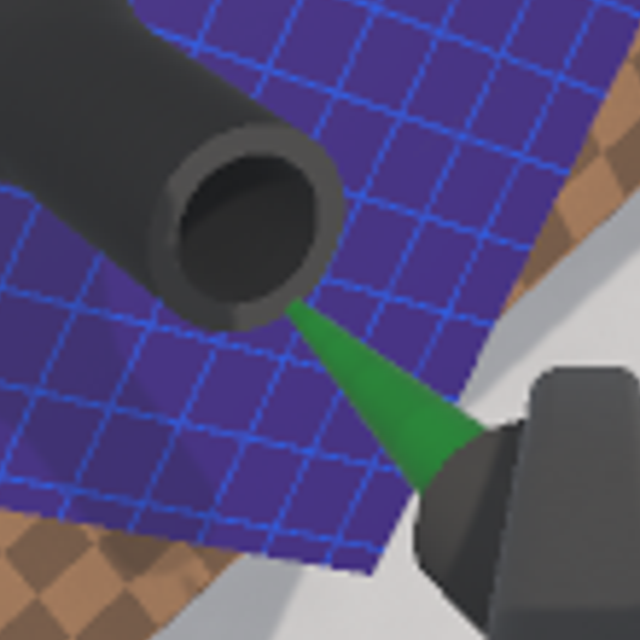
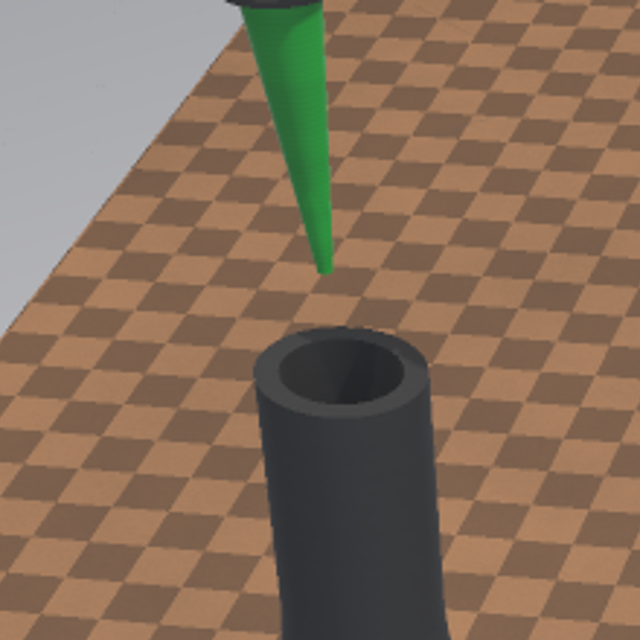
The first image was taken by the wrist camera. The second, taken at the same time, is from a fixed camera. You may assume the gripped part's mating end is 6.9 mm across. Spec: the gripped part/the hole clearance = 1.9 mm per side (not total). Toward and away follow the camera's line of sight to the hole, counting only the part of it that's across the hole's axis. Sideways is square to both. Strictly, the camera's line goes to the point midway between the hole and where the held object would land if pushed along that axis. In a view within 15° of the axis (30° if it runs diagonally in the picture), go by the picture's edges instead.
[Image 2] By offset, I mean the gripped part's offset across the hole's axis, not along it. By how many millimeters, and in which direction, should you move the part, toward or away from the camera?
2 mm toward the camera
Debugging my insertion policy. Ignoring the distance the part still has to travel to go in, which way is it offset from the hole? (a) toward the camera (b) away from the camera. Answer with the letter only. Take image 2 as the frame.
b
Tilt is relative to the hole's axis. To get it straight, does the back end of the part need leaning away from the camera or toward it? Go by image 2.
Toward the camera
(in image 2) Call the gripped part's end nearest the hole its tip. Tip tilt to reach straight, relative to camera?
5° away from the camera.
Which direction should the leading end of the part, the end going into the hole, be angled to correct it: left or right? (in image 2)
left
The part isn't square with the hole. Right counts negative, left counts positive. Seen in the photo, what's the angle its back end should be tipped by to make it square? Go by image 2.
-4°
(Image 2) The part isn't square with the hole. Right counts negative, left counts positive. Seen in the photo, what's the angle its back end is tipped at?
4°
